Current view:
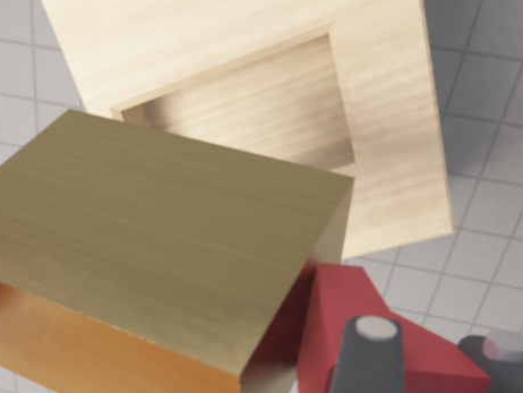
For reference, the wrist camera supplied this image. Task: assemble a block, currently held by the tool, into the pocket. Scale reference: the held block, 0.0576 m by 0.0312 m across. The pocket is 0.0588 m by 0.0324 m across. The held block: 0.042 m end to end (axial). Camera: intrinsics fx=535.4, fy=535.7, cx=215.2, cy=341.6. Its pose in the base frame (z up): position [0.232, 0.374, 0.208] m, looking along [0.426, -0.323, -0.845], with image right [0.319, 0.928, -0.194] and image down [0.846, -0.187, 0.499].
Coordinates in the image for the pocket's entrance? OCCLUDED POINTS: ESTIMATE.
x=234, y=138
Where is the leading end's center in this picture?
x=205, y=209
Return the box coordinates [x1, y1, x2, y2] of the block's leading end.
[69, 108, 355, 305]
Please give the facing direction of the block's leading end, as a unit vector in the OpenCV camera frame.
[0.47, -0.72, 0.51]
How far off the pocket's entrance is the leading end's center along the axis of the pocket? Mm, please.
Unclear when looking along the axis: about 44 to 60 mm. A look from the side would help.
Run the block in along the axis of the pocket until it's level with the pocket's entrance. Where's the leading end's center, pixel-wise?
x=242, y=158
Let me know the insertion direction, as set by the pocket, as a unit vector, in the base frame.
[0.00, 0.00, -1.00]
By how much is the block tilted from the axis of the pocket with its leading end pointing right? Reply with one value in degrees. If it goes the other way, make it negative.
17
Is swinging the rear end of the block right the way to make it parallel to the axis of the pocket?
Yes
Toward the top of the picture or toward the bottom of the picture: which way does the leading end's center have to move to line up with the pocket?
Up
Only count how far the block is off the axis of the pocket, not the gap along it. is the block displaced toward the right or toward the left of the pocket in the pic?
toward the right
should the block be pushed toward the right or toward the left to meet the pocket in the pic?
toward the left
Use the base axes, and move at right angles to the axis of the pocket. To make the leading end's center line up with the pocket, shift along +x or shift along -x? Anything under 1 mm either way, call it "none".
-x
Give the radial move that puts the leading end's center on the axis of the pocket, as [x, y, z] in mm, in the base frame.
[-5.8, -0.3, 0.0]
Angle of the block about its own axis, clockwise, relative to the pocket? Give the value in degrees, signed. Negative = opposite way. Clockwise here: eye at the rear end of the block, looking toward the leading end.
23
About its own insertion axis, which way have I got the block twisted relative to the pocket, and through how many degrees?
Clockwise, through 23 degrees.
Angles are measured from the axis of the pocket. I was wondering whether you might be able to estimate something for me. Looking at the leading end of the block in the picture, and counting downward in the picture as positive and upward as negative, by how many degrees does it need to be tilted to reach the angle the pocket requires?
+21°
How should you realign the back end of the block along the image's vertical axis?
Tilt it up
